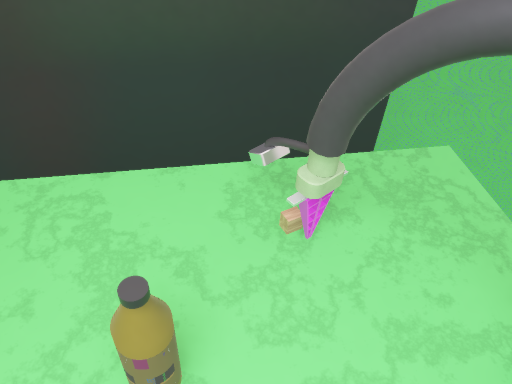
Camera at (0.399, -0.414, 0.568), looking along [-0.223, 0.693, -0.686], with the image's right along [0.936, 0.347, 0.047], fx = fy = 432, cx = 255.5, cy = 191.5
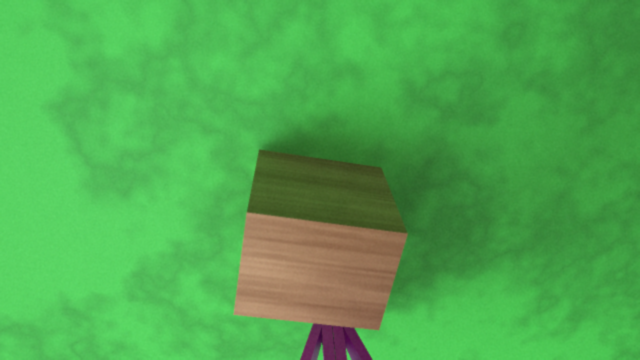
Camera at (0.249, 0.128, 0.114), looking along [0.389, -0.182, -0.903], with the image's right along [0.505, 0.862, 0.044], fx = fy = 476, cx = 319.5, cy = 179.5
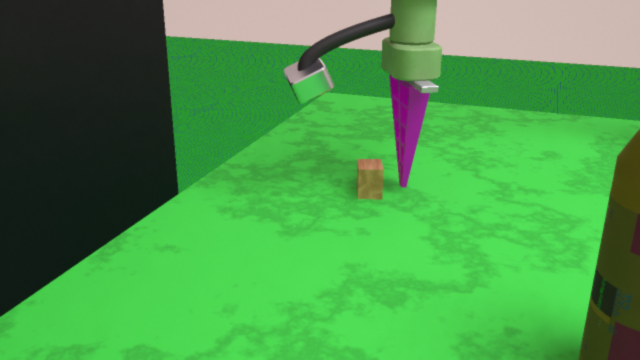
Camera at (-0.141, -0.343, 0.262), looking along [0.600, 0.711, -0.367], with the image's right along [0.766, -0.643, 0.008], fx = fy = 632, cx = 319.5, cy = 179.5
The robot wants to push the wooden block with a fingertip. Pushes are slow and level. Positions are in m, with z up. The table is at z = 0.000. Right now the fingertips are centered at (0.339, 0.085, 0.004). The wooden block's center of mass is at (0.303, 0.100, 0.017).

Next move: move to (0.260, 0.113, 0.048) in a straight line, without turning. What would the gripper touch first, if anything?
The wooden block
